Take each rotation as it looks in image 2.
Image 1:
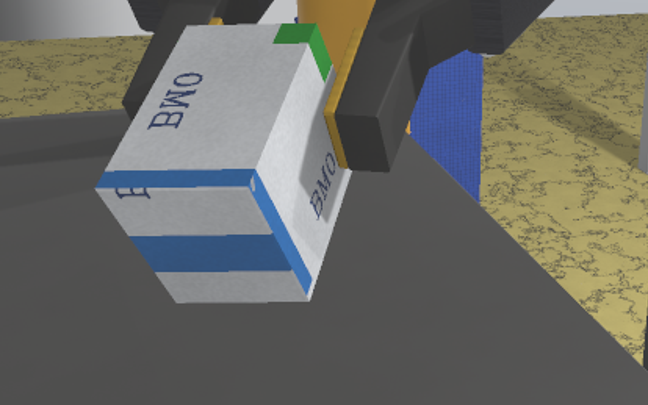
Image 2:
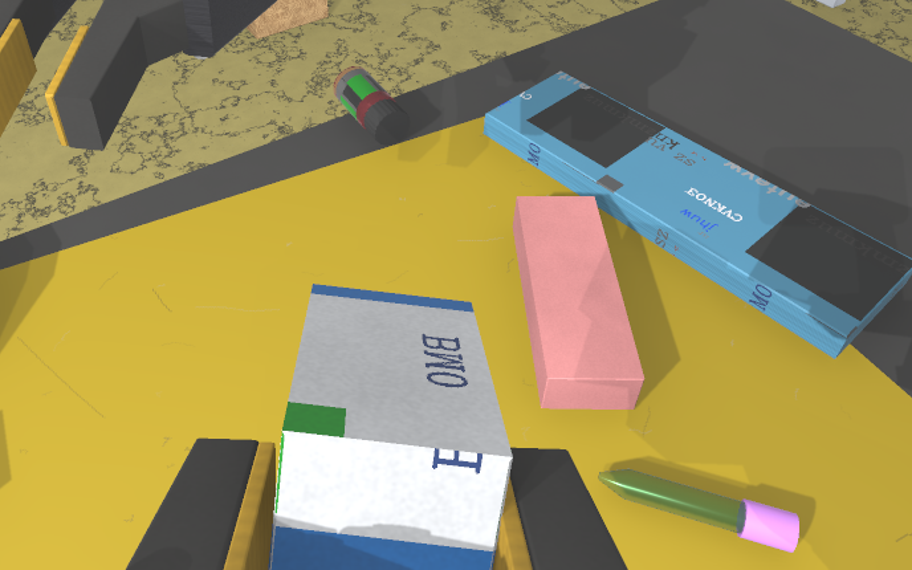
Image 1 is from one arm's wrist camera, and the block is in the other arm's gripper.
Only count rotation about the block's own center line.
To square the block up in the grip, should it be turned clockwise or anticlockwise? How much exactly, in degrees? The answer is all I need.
5.9° anticlockwise
